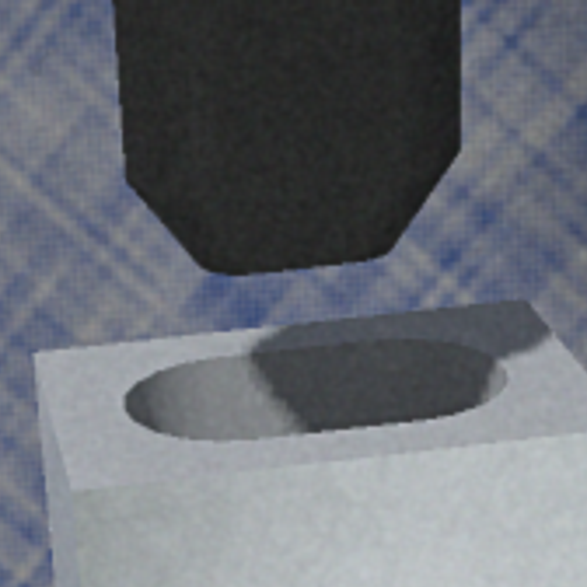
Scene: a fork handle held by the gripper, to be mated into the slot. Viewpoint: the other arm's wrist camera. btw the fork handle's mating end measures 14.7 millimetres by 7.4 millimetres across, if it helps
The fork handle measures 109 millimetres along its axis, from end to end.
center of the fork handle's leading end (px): (295, 253)
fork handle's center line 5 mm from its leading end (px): (291, 138)
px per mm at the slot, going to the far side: 7.8
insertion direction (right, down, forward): [0.06, 0.84, 0.54]
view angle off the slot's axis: 69°
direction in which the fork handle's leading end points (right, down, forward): [0.06, 0.84, 0.54]
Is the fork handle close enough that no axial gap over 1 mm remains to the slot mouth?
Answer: no
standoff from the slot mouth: 7.5 mm
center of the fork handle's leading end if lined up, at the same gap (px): (311, 230)
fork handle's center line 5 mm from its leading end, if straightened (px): (291, 138)
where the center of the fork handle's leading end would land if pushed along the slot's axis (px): (300, 414)
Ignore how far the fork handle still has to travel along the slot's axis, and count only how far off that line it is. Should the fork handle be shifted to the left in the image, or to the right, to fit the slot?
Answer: It should be shifted to the right.
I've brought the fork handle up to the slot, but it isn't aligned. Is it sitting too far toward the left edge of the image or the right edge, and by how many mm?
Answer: The left edge, 0.7 mm
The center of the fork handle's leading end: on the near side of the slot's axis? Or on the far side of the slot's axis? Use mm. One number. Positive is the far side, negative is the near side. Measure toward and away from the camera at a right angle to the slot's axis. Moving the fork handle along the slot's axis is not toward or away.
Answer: -3.2
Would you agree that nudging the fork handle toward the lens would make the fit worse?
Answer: Yes
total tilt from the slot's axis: 0°
